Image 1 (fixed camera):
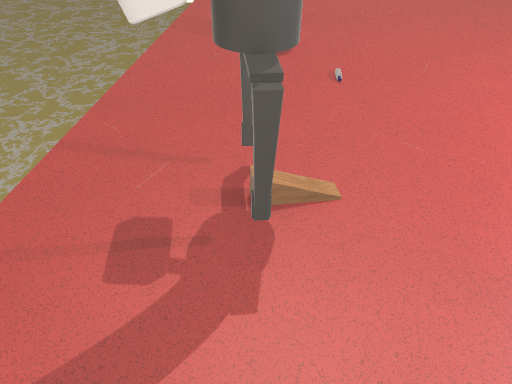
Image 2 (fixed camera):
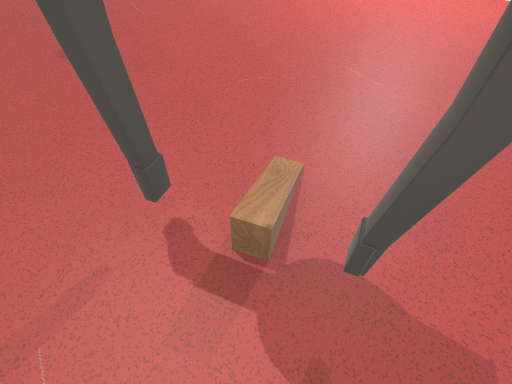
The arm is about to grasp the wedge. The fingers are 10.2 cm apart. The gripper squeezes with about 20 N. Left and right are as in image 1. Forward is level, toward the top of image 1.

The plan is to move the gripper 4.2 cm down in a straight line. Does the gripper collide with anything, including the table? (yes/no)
yes
